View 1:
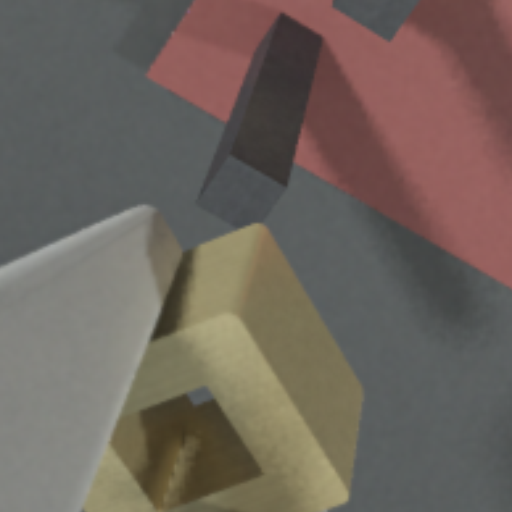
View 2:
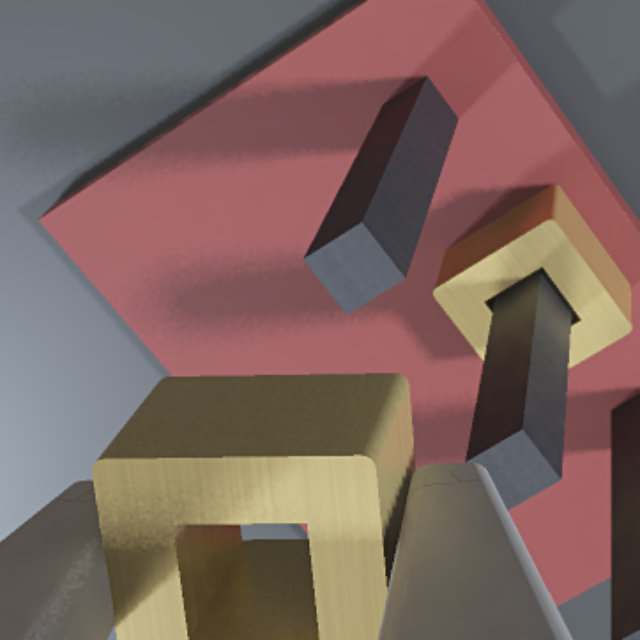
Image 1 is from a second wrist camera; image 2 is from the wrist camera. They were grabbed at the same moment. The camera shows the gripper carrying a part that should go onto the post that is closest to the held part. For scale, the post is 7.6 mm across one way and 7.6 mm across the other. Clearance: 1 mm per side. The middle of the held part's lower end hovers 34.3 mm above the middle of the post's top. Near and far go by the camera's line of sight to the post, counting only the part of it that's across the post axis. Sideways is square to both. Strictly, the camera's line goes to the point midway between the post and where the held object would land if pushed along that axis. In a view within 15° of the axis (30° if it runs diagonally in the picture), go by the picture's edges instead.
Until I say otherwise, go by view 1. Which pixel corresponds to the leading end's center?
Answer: [215, 347]
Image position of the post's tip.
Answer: [241, 196]
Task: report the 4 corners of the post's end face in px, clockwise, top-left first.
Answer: [229, 154], [287, 187], [252, 236], [195, 204]
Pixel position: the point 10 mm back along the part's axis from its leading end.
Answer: [191, 423]
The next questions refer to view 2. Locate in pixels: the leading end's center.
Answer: [294, 486]
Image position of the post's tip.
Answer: [354, 269]
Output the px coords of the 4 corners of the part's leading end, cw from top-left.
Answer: [157, 375], [408, 371], [426, 593], [186, 595]
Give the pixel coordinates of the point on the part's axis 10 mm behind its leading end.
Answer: [259, 557]
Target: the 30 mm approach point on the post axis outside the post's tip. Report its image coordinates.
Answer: [289, 421]
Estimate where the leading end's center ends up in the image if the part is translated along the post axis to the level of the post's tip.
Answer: [366, 298]
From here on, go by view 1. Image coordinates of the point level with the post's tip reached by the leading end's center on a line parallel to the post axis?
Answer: [264, 177]
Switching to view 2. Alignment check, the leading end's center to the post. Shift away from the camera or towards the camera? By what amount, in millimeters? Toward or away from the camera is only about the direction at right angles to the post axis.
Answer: towards, 2.7 mm
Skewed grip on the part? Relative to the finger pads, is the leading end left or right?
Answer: right
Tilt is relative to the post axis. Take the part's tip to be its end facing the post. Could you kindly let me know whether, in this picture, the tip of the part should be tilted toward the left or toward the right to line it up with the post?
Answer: The tip should be tilted toward the left.
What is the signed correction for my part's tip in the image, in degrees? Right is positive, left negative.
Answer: -3°
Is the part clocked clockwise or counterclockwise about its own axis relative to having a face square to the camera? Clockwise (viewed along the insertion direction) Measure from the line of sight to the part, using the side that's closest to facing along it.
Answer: counterclockwise
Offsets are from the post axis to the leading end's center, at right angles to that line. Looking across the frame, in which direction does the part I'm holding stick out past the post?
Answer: To the right.
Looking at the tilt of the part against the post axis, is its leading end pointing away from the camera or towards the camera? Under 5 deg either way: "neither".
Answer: neither
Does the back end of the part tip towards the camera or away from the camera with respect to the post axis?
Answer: towards
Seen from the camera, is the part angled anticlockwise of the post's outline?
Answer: No
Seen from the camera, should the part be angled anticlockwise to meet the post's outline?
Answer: Yes
